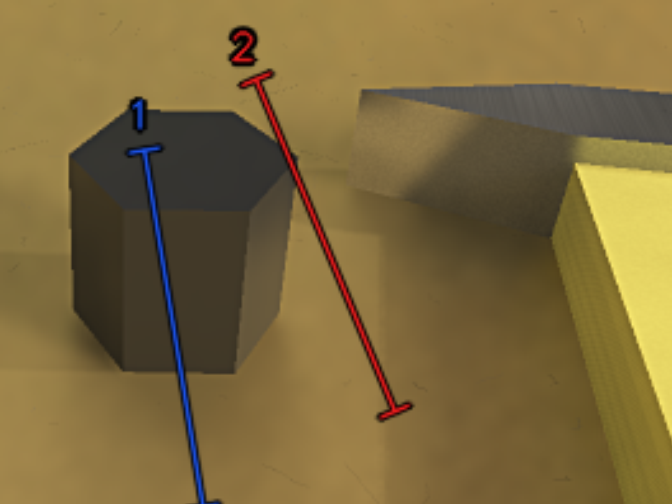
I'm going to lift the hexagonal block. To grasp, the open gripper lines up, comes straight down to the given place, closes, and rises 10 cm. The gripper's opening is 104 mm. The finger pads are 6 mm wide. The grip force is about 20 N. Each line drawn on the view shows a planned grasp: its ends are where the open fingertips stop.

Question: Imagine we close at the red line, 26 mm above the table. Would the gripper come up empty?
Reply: Yes
